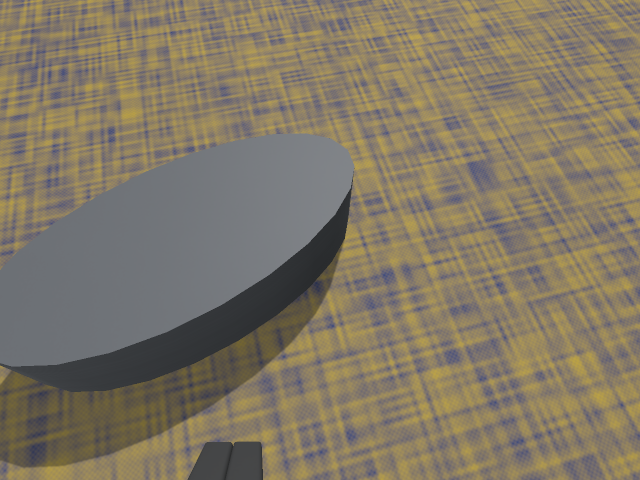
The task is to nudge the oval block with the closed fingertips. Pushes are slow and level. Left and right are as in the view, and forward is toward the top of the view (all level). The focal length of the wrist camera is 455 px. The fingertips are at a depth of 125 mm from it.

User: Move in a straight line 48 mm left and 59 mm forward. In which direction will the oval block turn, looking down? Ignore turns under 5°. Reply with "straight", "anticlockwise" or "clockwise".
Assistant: clockwise

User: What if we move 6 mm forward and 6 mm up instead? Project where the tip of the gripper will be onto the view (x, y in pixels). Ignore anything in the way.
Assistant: (233, 448)

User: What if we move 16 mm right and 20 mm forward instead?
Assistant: (294, 398)
